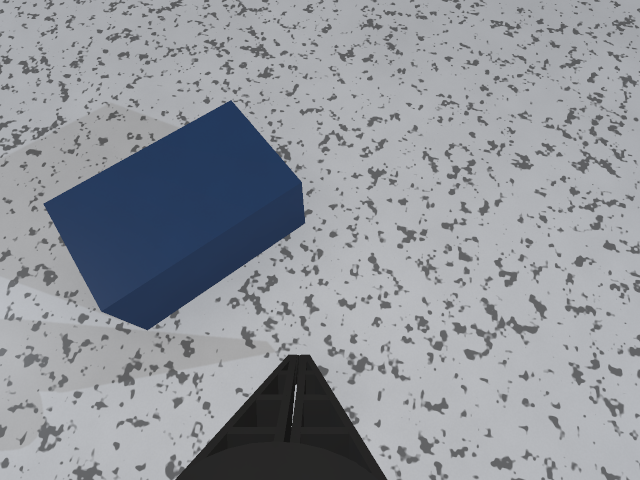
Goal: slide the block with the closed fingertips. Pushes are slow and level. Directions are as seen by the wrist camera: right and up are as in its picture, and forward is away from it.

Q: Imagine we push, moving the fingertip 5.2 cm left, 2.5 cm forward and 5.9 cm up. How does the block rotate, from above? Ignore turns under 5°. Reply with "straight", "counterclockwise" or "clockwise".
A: straight

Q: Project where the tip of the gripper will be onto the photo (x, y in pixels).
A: [205, 234]

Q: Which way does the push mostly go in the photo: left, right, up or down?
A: up

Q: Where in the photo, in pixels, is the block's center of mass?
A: [189, 214]

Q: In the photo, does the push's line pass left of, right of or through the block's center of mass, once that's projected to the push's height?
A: Through it
